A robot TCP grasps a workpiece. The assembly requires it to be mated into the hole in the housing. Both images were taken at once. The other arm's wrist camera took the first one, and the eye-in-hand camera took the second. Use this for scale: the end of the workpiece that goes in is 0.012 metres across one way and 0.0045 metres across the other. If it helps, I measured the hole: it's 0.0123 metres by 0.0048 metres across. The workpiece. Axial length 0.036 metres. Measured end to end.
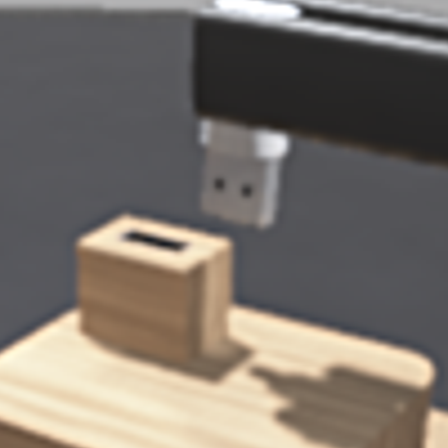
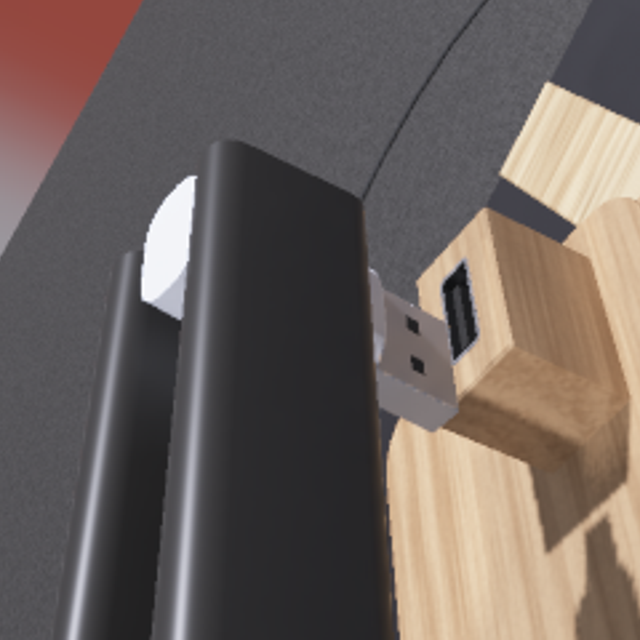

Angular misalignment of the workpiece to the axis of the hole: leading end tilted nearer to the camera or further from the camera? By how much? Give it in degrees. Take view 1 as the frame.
4° nearer
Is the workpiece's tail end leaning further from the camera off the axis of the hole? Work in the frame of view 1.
yes
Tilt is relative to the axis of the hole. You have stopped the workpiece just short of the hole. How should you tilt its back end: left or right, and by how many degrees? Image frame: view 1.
Left, 4°
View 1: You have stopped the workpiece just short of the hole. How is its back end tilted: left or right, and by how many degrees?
Right, 4°
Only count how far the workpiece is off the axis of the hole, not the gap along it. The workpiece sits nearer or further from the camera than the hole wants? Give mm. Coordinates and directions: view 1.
Nearer, 5 mm.
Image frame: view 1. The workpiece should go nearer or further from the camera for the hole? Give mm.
Further, 5 mm.
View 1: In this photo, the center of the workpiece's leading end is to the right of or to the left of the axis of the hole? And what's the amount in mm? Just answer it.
14 mm right
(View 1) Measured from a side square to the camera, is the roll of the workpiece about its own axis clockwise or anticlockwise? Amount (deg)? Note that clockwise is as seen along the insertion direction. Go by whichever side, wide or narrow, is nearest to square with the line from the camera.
Unclear from this view: probably between 33° clockwise and 3° clockwise. A closer look or another angle would help.
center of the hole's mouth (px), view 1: (154, 241)
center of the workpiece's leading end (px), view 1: (236, 217)
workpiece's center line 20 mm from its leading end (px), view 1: (248, 102)
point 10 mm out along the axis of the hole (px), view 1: (154, 187)
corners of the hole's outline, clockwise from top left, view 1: (117, 238), (132, 230), (191, 244), (177, 253)
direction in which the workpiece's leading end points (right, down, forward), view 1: [-0.08, 0.94, 0.32]
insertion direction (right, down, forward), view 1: [-0.01, 0.92, 0.39]
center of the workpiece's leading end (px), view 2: (440, 376)
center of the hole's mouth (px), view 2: (459, 309)
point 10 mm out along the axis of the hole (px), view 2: (393, 279)
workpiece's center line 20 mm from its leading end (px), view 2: (298, 303)
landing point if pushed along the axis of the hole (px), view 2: (489, 398)
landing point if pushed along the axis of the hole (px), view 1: (235, 254)
